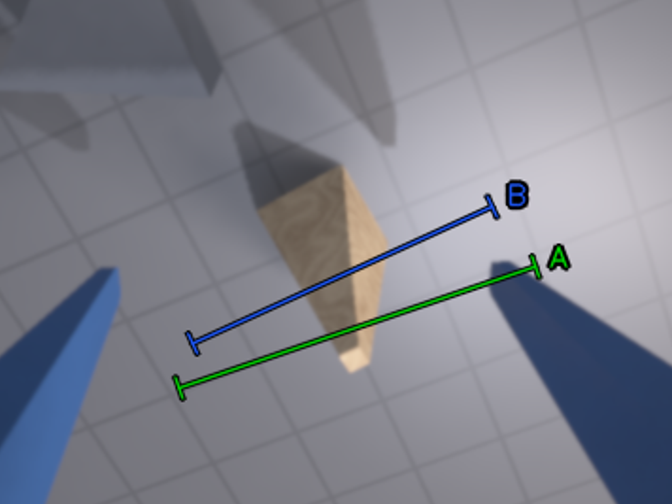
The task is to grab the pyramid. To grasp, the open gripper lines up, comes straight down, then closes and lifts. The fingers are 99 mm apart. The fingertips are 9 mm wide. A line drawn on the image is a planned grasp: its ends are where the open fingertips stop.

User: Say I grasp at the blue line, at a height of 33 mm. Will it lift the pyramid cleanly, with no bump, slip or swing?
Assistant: Yes.
